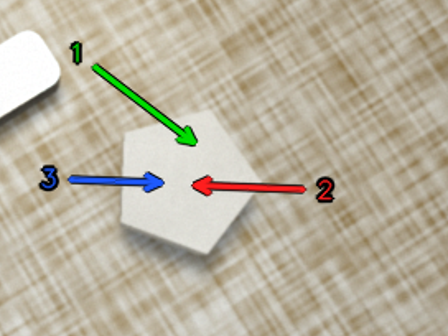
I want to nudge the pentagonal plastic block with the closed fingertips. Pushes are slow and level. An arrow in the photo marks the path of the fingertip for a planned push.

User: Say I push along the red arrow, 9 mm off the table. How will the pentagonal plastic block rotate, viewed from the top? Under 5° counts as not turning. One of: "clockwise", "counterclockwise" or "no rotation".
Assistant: no rotation
